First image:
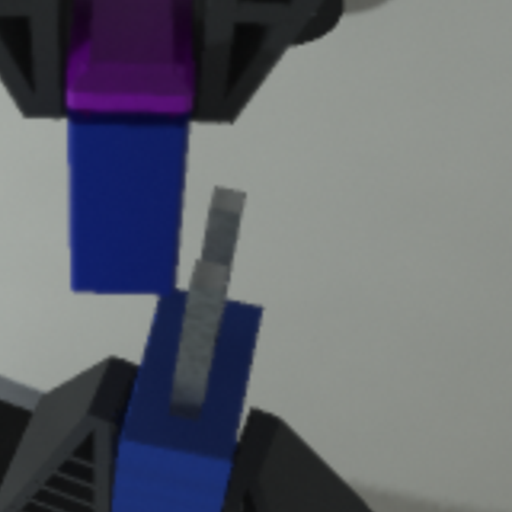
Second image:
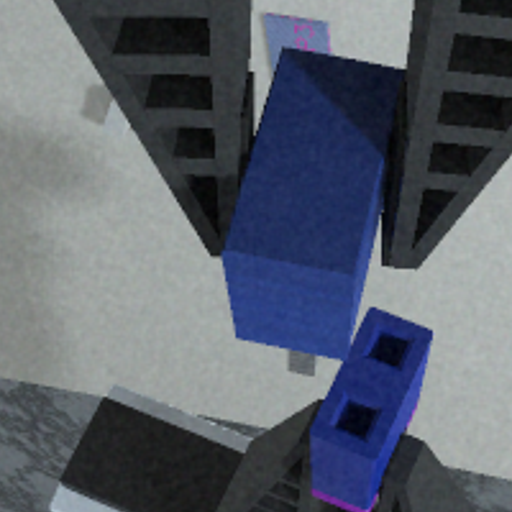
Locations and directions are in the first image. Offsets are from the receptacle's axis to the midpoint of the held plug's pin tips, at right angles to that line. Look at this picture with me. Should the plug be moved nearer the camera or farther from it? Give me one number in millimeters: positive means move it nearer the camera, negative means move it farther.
+2.7 mm
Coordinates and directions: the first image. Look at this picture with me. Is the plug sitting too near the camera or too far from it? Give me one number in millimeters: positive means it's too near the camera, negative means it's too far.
-2.7 mm
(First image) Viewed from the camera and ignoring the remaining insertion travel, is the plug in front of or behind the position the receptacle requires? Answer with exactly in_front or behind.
behind
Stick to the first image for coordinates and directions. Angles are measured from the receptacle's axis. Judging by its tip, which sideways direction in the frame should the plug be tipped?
Left
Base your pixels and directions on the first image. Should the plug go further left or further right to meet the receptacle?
left
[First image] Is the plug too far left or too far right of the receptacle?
right
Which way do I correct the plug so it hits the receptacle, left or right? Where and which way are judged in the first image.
left
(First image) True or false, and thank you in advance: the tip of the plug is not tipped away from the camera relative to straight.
False
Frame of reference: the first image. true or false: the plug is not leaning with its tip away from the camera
false
